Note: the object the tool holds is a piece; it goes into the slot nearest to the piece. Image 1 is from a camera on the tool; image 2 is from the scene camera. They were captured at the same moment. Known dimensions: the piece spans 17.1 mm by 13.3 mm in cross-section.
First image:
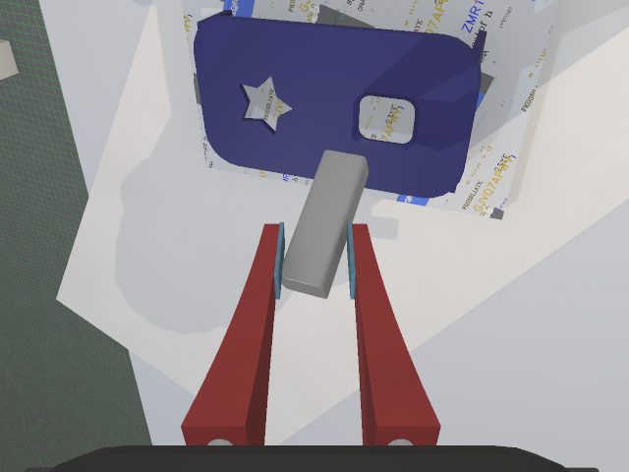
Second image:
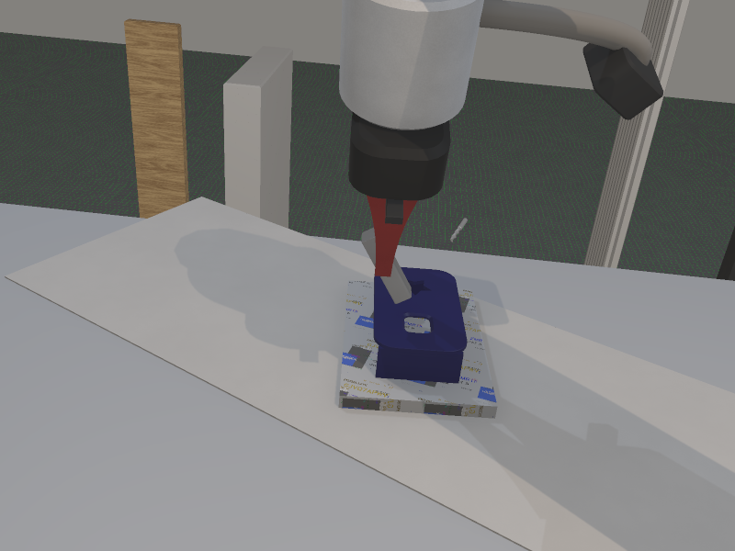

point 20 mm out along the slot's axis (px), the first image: (371, 142)
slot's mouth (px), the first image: (384, 122)

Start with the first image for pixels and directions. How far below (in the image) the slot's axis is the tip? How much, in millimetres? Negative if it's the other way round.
12

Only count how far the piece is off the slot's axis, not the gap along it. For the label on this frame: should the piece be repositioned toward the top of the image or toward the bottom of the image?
Top
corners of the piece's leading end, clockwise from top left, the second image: (394, 293), (411, 286), (411, 297), (394, 304)
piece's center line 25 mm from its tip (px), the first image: (327, 217)
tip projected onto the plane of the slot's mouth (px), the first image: (357, 145)

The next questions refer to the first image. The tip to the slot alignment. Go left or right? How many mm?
10 mm right

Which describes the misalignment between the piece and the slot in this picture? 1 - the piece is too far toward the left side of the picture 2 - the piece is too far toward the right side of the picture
1
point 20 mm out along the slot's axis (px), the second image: (420, 298)
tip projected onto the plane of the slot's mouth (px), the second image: (400, 313)
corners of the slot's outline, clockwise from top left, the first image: (358, 95), (415, 102), (410, 147), (356, 139)

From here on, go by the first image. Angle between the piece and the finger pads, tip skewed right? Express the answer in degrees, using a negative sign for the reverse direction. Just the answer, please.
18.0

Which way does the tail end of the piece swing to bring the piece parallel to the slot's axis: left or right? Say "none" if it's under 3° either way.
none
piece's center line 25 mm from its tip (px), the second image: (388, 267)

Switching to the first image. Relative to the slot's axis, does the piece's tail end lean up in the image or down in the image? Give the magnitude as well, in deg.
30.6° down

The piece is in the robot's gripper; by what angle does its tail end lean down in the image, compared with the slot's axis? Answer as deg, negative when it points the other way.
30.6
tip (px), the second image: (403, 295)
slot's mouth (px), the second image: (417, 322)
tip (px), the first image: (346, 162)

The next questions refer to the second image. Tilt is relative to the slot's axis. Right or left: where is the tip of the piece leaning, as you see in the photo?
right

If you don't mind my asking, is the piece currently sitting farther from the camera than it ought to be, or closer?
farther

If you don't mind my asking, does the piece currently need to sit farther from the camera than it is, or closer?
closer
